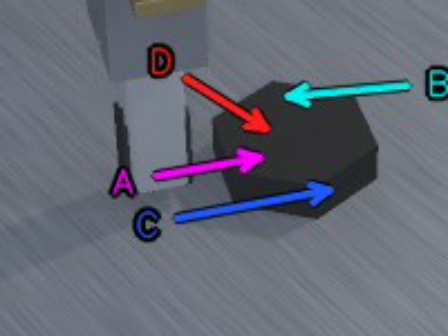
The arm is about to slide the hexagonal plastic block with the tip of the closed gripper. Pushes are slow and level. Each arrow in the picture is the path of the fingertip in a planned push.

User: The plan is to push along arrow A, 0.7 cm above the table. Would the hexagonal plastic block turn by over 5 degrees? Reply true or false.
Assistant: false
